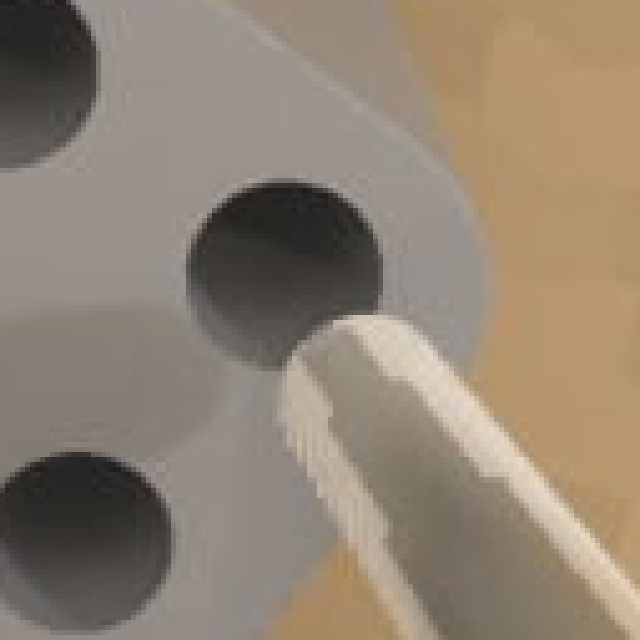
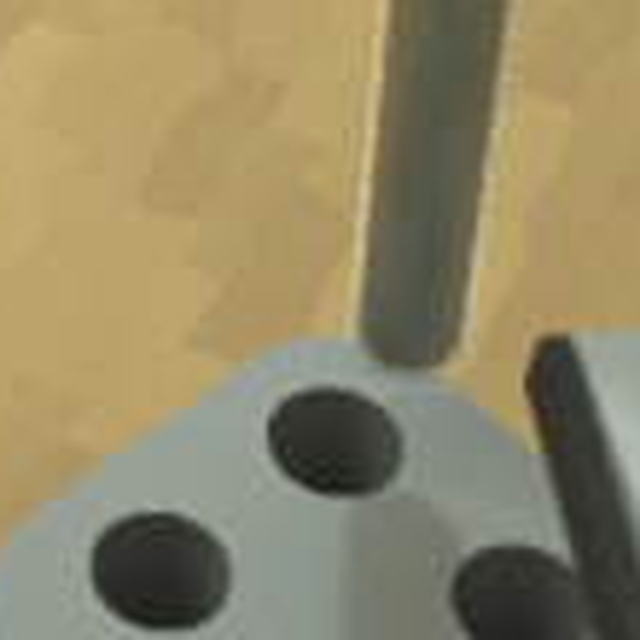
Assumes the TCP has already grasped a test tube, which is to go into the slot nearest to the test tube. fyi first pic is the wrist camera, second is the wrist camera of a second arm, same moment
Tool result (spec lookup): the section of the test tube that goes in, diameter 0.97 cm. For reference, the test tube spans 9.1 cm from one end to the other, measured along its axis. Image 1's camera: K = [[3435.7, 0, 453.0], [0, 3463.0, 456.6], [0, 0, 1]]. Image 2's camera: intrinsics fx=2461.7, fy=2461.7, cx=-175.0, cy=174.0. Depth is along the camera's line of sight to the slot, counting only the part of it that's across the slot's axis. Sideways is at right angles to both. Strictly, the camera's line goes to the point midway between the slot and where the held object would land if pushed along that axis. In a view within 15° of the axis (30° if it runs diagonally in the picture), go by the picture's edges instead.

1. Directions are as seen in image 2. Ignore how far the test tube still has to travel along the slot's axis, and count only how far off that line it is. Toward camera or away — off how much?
4.1 mm away from the camera.
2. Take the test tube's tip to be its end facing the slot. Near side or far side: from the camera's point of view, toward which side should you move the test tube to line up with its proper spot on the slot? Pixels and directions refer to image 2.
Near side
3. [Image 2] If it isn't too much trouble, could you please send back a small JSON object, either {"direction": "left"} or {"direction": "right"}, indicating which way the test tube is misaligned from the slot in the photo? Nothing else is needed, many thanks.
{"direction": "right"}
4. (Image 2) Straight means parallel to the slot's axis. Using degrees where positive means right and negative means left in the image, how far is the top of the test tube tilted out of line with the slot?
-7°
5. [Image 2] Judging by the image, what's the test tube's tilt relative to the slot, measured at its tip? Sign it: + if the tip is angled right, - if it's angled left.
7°
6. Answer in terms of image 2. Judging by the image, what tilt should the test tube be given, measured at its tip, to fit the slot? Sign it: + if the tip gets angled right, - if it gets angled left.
-7°
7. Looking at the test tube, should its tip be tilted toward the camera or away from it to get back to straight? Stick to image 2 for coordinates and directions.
away
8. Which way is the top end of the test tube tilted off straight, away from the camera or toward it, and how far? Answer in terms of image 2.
Away from the camera, 4 degrees
